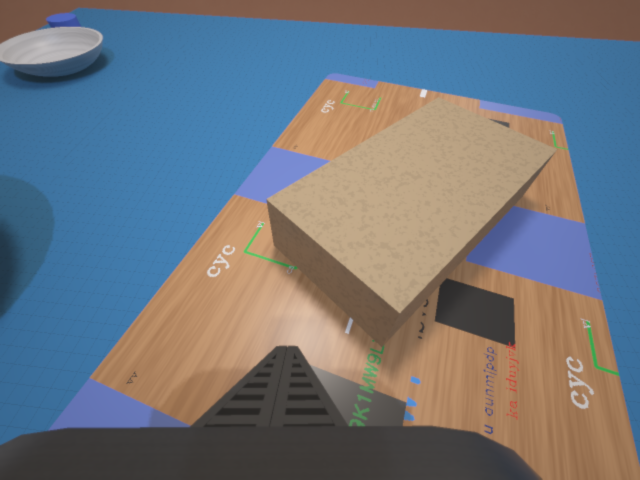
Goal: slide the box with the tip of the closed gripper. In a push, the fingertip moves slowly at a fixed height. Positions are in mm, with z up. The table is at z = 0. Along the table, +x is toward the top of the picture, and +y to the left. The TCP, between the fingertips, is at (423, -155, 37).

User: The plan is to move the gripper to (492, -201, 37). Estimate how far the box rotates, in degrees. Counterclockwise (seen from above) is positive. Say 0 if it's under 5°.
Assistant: 0

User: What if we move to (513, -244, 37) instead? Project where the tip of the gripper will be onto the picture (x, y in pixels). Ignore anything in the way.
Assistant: (452, 204)

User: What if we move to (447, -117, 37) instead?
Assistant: (204, 308)

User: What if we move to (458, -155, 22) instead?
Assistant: (293, 301)

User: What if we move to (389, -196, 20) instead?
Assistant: (394, 476)

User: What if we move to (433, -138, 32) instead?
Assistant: (248, 346)

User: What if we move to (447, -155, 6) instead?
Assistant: (294, 336)

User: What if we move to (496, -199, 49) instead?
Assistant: (382, 210)
